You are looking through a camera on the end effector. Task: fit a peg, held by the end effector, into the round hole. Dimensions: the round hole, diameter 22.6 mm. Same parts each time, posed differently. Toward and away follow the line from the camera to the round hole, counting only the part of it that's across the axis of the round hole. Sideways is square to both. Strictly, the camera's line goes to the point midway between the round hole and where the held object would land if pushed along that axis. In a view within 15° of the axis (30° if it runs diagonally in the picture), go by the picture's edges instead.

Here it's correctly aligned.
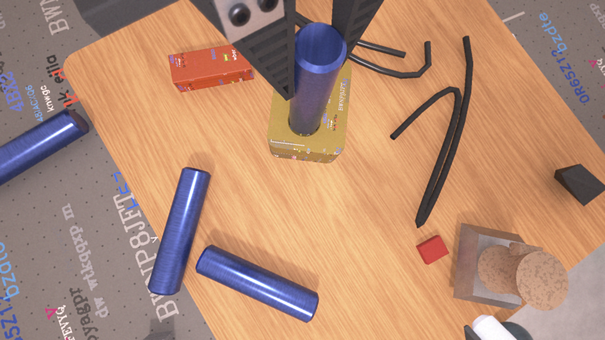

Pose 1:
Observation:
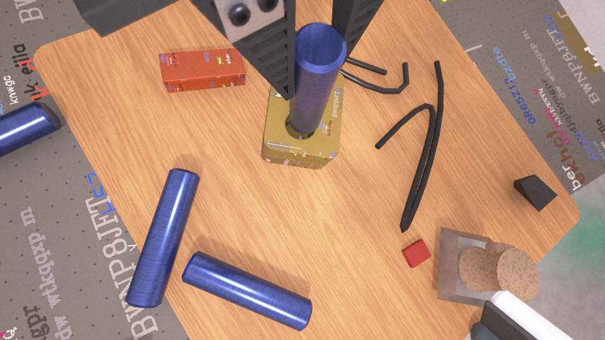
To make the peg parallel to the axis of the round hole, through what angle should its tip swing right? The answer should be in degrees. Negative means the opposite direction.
-5

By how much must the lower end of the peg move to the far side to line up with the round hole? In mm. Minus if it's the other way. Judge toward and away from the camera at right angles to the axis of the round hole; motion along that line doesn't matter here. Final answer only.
-1.7

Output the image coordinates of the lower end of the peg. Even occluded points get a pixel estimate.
(304, 120)

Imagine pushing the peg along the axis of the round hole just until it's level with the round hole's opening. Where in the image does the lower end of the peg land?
(302, 123)

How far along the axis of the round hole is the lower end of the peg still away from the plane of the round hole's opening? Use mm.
5.6 mm
